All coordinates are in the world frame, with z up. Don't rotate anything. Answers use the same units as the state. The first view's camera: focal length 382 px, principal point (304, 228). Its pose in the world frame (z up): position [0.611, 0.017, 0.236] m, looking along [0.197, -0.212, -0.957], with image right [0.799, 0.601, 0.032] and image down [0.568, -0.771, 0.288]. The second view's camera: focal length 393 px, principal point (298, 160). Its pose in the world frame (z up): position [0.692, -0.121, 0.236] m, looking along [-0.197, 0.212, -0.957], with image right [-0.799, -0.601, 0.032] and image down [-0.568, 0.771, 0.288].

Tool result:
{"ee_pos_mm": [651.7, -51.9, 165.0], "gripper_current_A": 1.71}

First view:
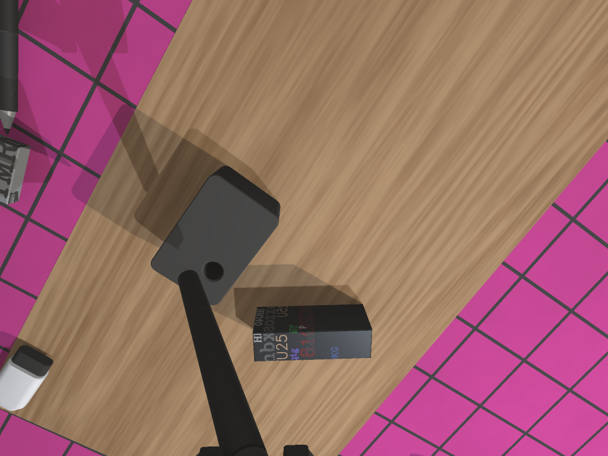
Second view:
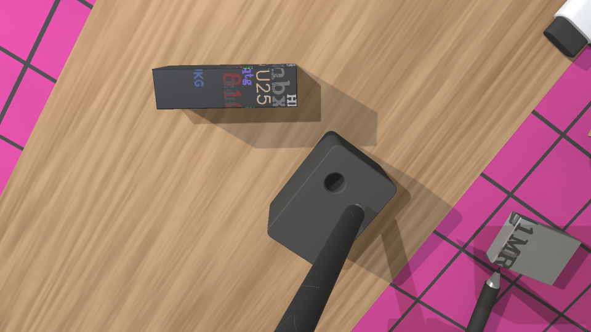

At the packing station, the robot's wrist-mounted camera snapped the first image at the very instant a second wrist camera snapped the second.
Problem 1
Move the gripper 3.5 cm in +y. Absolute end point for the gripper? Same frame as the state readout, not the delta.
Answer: [651.7, -16.9, 165.0]
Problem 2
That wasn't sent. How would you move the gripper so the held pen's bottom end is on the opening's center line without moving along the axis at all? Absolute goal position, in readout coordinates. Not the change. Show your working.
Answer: Now at [651.7, -51.9, 165.0]
Move by [13.0, 1.2, 0.0]
x: 651.7 + 13.0 = 664.7
y: -51.9 + 1.2 = -50.7
z: 165.0 + 0.0 = 165.0
Final answer: [664.7, -50.7, 165.0]
